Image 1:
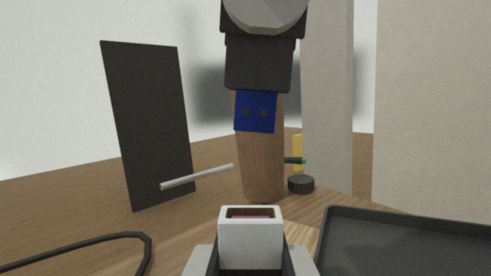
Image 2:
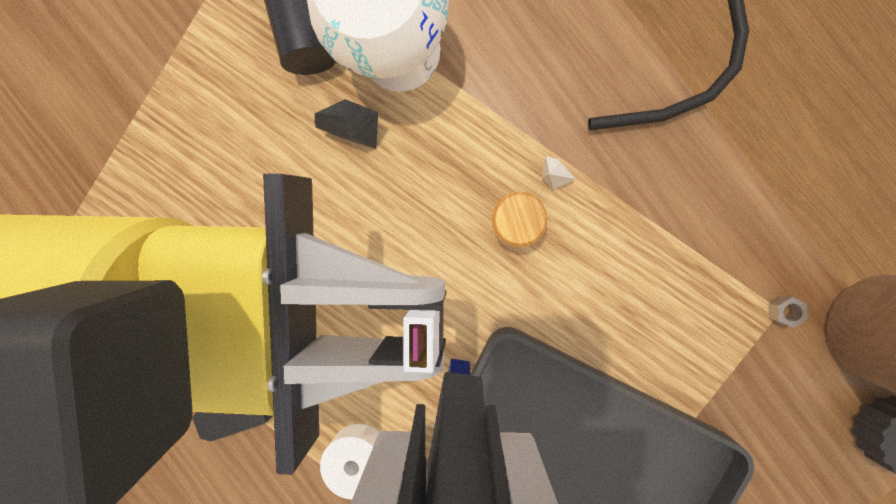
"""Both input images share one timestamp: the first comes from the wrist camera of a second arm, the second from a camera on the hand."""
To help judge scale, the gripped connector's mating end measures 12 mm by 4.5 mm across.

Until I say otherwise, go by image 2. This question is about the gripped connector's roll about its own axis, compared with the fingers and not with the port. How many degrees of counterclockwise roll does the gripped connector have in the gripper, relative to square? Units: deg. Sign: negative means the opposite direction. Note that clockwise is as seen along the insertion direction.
-9
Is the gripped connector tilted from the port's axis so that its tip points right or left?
left
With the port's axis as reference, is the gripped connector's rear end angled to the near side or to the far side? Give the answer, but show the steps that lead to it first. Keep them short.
Tip at [456, 383]
30 mm back along its center line: [454, 484]
If it were straight, that would be at [438, 471]
The difference has a component of 7.9 px to the far side
At about 5.88 px/mm, that's 7.9 / 5.88 = 1.3 mm
Its rear end leans asin(1.3 / 30) = 2° that way, so its tip points to the near side
So: far side
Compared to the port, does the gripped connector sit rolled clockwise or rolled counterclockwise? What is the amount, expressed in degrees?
9° clockwise
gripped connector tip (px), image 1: [254, 131]
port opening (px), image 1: [250, 212]
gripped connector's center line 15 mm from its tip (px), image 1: [258, 80]
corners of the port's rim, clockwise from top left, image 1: [227, 207], [274, 207], [276, 218], [224, 218]
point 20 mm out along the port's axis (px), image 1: [250, 137]
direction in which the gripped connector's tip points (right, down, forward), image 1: [-0.08, 0.99, 0.11]
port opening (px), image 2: [417, 346]
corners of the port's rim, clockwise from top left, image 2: [408, 323], [427, 324], [426, 368], [408, 367]
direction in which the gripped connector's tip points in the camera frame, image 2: [0.00, -0.20, 0.98]
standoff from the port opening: 19.1 mm
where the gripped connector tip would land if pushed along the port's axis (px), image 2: [462, 351]
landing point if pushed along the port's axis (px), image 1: [254, 191]
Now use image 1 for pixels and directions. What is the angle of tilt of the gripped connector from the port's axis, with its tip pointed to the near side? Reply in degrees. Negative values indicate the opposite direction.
5
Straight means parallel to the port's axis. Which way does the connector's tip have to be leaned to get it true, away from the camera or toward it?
Away
